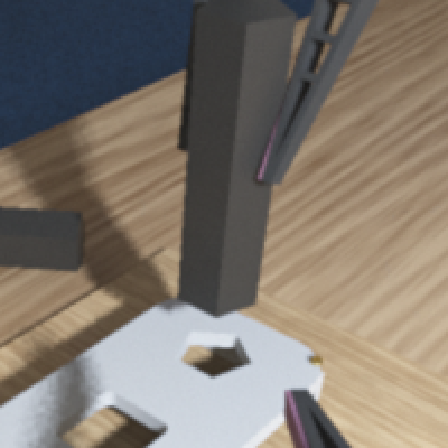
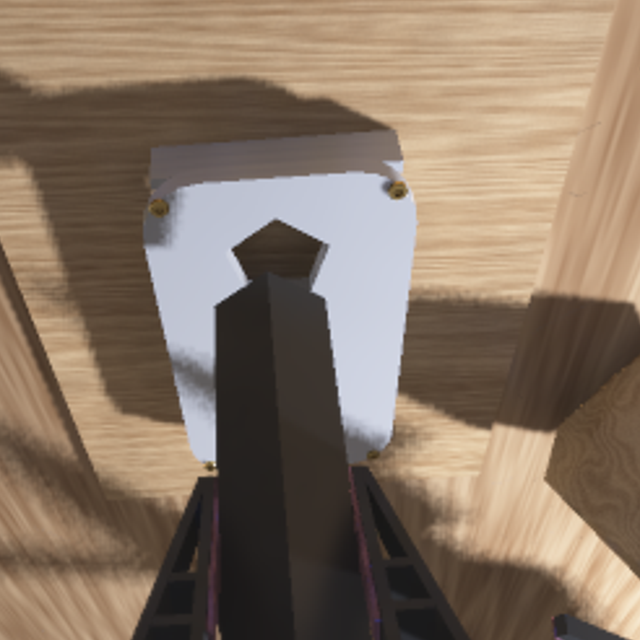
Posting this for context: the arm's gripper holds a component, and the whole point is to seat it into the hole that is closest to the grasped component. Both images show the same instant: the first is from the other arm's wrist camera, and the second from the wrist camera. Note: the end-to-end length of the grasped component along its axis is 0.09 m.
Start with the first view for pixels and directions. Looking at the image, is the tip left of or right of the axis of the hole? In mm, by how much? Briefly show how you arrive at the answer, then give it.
Tip at (216, 294), hole at (213, 352)
Gap along the axis ≈ 21.2 mm
Pushed straight in, it lands at (211, 345)
Its miss has a component of 2.4 px left
Scale that way ≈ 2.93 px/mm
Offset = 2.4 / 2.93 = 0.8 mm
So: Left, 0.8 mm
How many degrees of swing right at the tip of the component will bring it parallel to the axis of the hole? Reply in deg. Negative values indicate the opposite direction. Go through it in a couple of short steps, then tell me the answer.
Tip at (216, 294)
50 mm back along its center line: (231, 152)
If it were straight, that would be at (230, 152)
The difference has a component of 1.0 px right
At about 3.45 px/mm, that's 1.0 / 3.45 = 0.3 mm
Its back end leans asin(0.3 / 50) = 0° that way
So: 0
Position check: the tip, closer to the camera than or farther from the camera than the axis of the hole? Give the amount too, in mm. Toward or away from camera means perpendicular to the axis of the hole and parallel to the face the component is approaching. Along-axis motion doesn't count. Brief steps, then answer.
The first view: tip at (216, 294), hole at (213, 352)
The second view: tip at (270, 314), hole at (278, 262)
Let g be the gap along the axis, d the offset away from the first view's camera, and s the offset to the right in the first view
s ≈ -0.8 mm
In the first view it looks 19.1 mm out along the axis: 0.79 g + 0.62 d = 19.1
In the second view it looks 11.9 mm out along the axis: 0.66 g - 0.63 d - 0.41 s = 11.9
Solving: g = 21.2 mm, d = 3.8 mm
So: Farther, 3.8 mm
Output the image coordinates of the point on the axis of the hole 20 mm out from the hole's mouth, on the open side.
(218, 304)
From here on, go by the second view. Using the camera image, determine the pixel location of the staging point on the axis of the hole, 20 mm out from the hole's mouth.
(282, 318)
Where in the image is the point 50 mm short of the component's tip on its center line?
(284, 495)
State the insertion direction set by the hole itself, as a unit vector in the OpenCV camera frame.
[-0.05, -0.80, 0.59]
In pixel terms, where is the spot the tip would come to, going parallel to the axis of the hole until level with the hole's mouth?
(266, 254)
